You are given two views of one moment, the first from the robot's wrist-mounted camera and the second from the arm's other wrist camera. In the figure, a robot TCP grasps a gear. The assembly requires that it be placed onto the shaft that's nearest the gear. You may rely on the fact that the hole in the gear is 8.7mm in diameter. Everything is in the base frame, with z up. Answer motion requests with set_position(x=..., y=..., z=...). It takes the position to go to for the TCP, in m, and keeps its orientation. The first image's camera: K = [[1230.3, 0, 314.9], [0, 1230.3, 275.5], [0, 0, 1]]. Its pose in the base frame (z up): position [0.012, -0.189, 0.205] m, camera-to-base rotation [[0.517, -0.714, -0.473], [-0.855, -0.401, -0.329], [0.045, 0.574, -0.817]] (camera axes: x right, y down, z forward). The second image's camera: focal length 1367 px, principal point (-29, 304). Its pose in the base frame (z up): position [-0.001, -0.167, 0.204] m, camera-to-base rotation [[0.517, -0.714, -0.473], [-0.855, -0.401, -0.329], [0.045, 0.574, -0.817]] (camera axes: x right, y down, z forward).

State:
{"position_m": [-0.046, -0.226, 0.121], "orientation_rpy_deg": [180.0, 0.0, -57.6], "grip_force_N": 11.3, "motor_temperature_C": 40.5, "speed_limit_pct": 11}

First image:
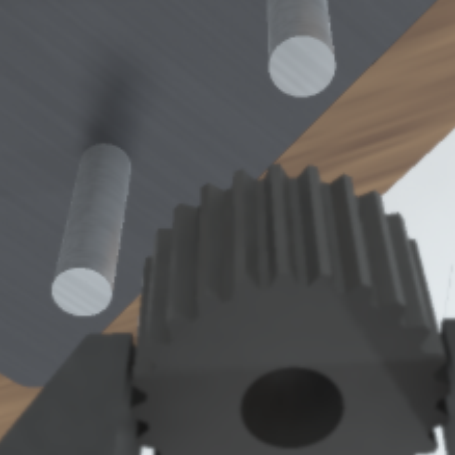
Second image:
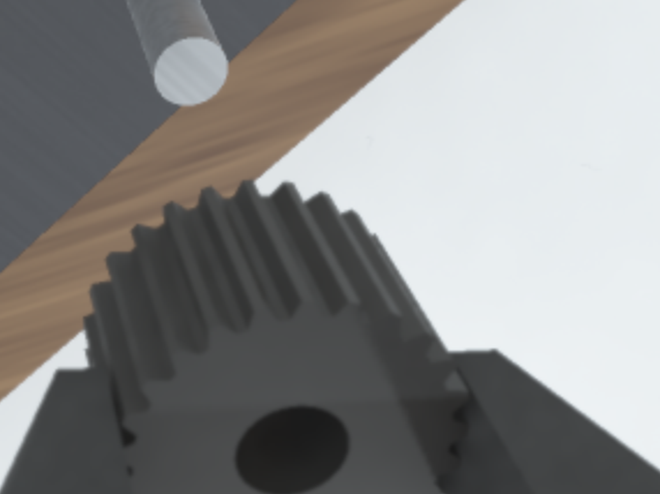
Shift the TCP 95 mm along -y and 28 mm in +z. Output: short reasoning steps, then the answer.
Now at [-0.046, -0.226, 0.121]
Move by [0.000, -0.095, 0.028]
x: -0.046 + 0.000 = -0.046
y: -0.226 - 0.095 = -0.321
z: 0.121 + 0.028 = 0.149
Answer: set_position(x=-0.046, y=-0.321, z=0.149)
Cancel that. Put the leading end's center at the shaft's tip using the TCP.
set_position(x=-0.042, y=-0.228, z=0.078)
